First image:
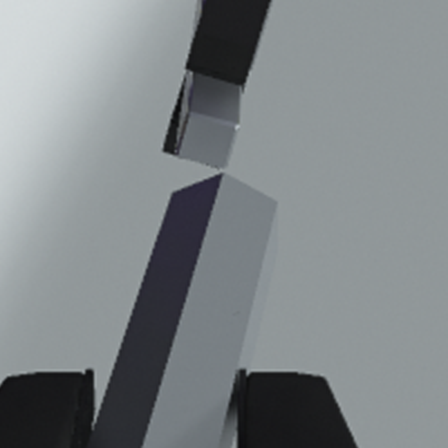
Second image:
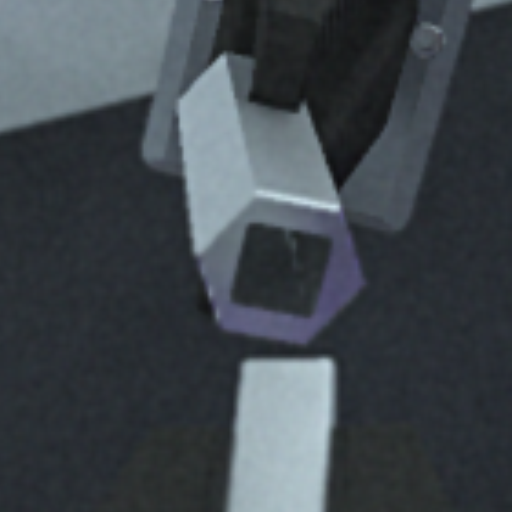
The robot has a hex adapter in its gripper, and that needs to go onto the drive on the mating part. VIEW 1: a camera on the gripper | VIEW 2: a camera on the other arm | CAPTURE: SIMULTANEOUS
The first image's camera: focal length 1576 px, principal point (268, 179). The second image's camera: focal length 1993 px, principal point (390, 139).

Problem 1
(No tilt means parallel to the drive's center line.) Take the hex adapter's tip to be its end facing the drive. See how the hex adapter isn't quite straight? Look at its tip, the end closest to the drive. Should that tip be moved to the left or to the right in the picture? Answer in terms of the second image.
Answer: Left

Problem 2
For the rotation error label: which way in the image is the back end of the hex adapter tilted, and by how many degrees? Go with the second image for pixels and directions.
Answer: Left, 7°

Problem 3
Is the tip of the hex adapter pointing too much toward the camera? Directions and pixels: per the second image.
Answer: Yes

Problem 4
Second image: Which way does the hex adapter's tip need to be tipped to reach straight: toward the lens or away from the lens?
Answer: Away from the lens, by 7°.

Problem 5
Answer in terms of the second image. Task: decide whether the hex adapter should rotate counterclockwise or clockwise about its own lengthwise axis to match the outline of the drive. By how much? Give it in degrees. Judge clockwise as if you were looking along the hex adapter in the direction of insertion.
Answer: 15° clockwise

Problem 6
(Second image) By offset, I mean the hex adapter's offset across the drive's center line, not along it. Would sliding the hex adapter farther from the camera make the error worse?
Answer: No

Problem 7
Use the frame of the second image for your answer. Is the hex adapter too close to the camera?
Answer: Yes.
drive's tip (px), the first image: (206, 142)
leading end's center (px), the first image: (225, 219)
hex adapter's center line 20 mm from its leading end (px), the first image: (191, 343)
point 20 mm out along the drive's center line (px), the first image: (196, 236)
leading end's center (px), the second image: (281, 270)
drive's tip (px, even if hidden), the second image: (289, 396)
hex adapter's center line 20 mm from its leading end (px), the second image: (262, 189)
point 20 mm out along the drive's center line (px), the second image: (299, 271)
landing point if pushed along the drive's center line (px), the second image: (272, 357)
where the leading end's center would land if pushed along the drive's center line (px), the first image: (231, 156)

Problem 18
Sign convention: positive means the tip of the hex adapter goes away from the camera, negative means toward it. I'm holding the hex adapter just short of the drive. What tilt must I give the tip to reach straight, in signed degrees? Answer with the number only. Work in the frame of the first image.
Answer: 6

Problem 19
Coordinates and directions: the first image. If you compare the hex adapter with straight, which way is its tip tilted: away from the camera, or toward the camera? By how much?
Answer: Toward the camera, 6 degrees
